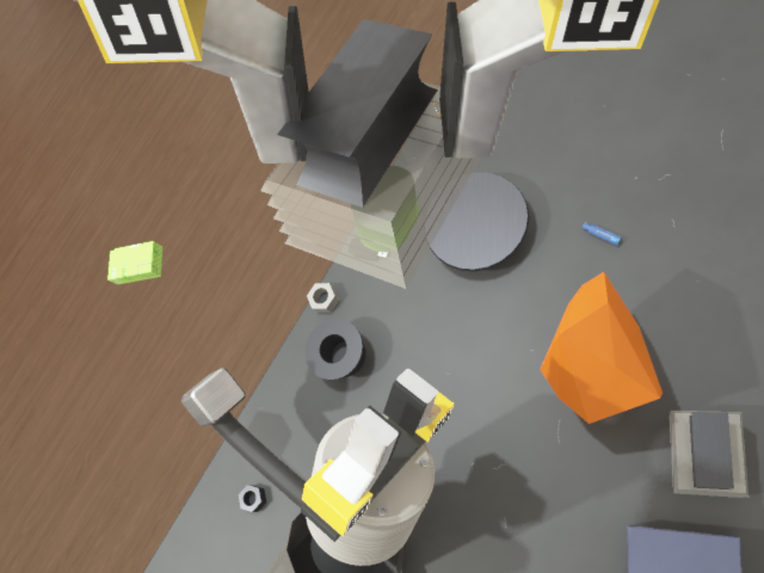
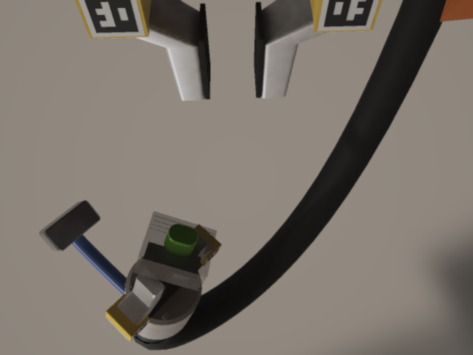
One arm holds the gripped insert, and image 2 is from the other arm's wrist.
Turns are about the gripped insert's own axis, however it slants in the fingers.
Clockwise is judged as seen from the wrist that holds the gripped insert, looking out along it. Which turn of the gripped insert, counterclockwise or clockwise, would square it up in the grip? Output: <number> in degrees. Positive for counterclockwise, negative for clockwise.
29
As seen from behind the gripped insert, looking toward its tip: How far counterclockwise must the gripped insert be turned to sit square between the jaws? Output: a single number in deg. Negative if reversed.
29
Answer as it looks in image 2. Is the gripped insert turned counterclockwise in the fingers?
Yes
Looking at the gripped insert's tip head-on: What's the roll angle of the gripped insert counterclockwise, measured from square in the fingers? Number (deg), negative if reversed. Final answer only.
29
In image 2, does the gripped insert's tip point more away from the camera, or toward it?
Toward
